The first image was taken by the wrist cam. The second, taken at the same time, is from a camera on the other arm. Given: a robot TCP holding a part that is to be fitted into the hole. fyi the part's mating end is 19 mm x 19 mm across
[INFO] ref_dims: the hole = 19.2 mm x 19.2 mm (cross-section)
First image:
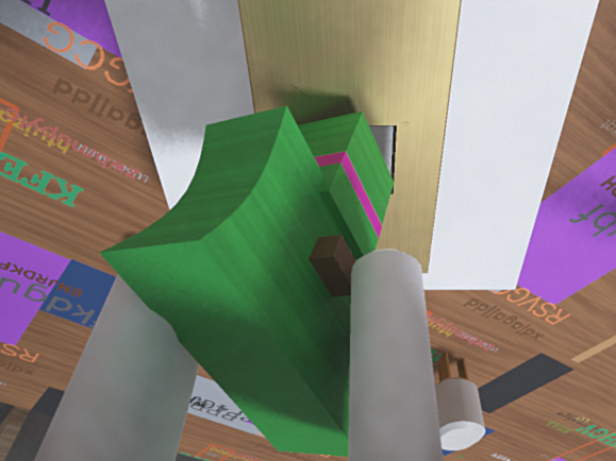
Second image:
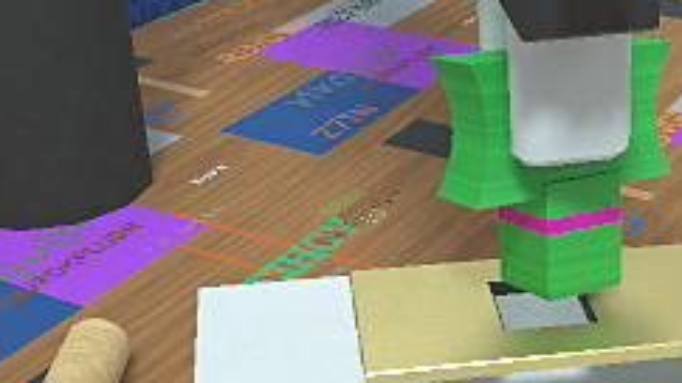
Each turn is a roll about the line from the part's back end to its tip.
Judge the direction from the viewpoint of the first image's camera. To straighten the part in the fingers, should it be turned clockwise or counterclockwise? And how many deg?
clockwise, 22.1°

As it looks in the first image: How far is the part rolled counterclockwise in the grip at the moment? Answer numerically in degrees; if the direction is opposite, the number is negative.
22.1

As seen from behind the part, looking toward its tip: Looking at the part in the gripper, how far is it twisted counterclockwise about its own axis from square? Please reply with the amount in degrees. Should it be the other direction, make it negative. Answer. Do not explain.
22.1
